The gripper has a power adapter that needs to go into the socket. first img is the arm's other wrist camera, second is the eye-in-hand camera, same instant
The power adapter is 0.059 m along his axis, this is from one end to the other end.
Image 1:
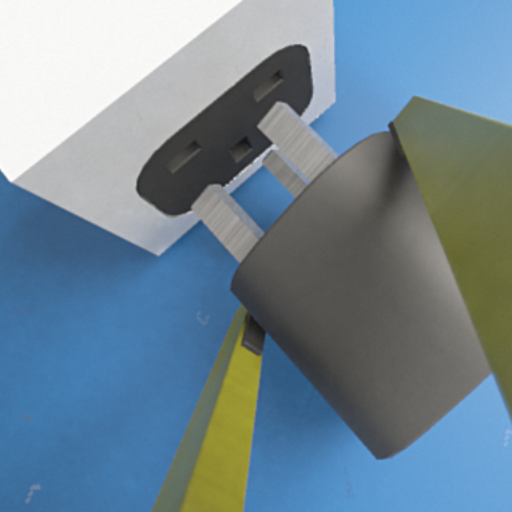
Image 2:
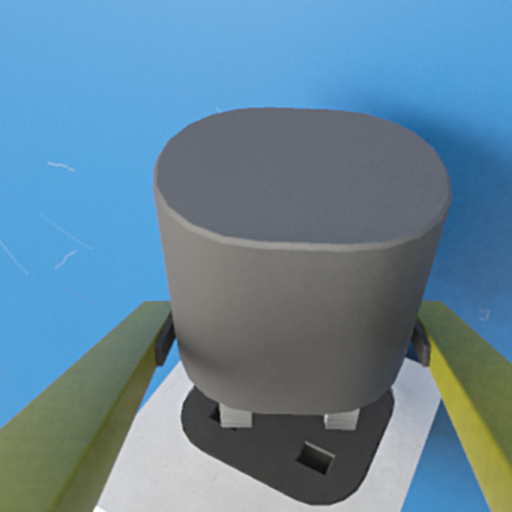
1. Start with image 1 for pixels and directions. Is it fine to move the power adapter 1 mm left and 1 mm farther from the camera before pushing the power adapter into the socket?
Not yet. That move goes the wrong way. Turn the power adapter 27° clockwise, as seen from its tail end. Shift the power adapter 1 mm left and 1 mm closer to the camera. Then guide it straight in.
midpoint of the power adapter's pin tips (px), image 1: (258, 154)
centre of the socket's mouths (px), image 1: (235, 137)
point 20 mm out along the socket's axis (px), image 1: (298, 203)
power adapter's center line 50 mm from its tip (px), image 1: (428, 331)
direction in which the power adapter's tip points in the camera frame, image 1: [-0.69, -0.69, 0.24]
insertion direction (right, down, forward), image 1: [-0.69, -0.69, 0.24]
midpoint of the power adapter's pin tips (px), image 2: (288, 383)
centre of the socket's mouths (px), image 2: (289, 403)
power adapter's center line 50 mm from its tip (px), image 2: (300, 212)
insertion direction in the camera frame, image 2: [-0.04, 0.72, 0.69]
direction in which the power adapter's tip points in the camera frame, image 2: [-0.04, 0.72, 0.69]
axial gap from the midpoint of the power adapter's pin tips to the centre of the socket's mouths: 6 mm
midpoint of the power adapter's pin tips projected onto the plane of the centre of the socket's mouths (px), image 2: (287, 397)
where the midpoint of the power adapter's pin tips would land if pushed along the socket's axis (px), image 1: (240, 136)
